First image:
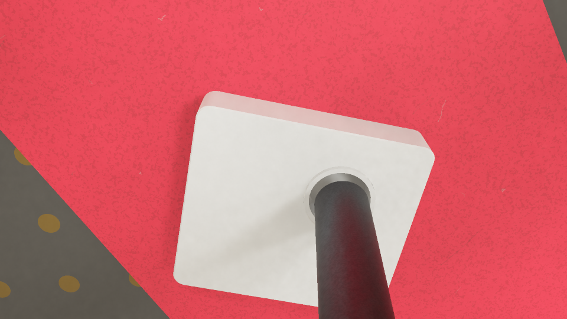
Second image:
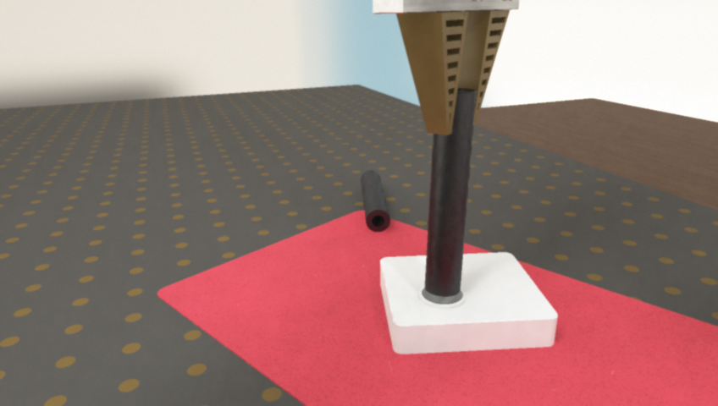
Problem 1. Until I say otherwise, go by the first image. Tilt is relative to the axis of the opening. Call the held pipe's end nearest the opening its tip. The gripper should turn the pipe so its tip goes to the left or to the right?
So the tip goes to the left.
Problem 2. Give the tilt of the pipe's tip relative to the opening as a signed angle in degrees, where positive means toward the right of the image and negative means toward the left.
+2°
